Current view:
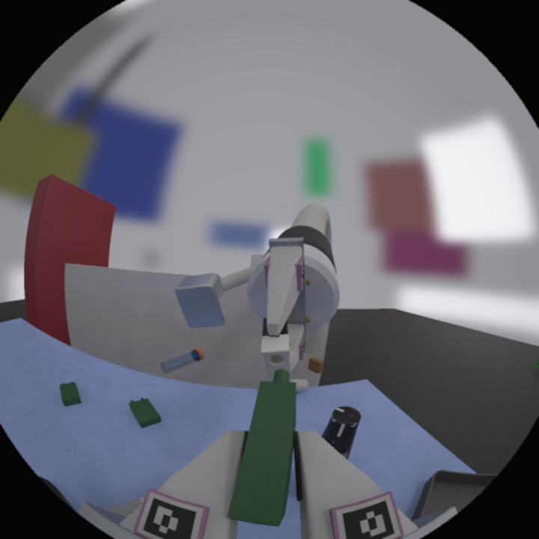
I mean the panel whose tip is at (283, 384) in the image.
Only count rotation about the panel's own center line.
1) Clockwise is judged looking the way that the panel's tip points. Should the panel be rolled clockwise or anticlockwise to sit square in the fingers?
clockwise
